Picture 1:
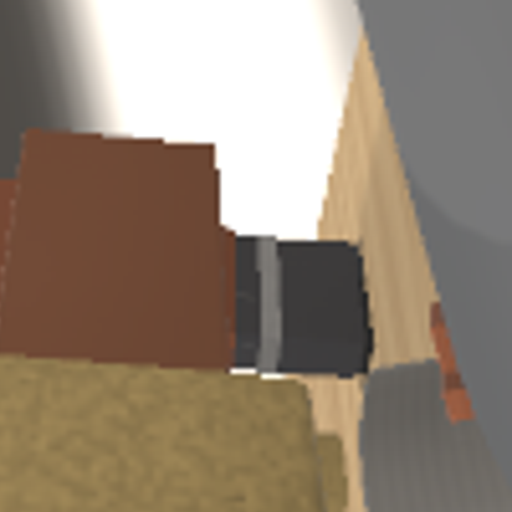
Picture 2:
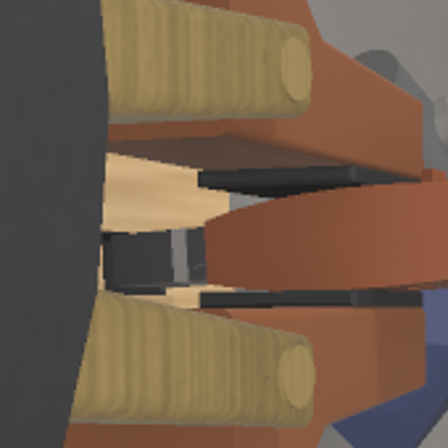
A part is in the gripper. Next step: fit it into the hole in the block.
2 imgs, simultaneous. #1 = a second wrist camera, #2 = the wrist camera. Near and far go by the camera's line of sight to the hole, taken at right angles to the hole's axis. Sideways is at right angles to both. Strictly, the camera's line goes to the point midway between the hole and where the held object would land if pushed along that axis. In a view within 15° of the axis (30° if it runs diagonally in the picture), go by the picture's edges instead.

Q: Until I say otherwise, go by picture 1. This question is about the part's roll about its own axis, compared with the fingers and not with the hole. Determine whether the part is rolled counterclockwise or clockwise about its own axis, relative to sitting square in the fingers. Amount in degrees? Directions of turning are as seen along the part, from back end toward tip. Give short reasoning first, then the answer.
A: Across its tip, its midline runs from [351, 262] to [361, 358]
Square in the fingers, that would run from [351, 262] to [361, 358]
So it's rolled about 0°
Answer: 0°
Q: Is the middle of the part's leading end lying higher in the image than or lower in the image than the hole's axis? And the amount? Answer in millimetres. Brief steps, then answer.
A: Tip at [356, 308], hole at [360, 310]
Gap along the axis ≈ 0.3 mm
Pushed straight in, it lands at [359, 309]
Its miss has a component of 1.1 px up in the image
Scale that way ≈ 13.55 px/mm
Offset = 1.1 / 13.55 = 0.1 mm
Answer: Higher, 0.1 mm
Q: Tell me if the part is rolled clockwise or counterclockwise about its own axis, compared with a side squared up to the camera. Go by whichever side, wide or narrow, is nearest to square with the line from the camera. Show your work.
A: Across its tip, its midline runs from [351, 262] to [361, 358]
Square to the camera, that would run from [355, 253] to [356, 366]
So it's rolled about 33° counterclockwise
Answer: Counterclockwise
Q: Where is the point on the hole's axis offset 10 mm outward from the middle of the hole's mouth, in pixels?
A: [236, 301]
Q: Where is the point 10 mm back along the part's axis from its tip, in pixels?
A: [232, 300]
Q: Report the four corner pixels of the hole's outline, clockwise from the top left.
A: [358, 238], [374, 345], [362, 385], [348, 279]
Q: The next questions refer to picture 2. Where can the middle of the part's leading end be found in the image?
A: [138, 262]
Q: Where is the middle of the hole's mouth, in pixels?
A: [135, 263]
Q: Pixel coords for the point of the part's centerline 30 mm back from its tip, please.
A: [427, 238]
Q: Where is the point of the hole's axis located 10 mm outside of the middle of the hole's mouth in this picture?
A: [227, 259]
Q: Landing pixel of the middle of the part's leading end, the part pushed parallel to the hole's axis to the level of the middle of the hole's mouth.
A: [136, 262]
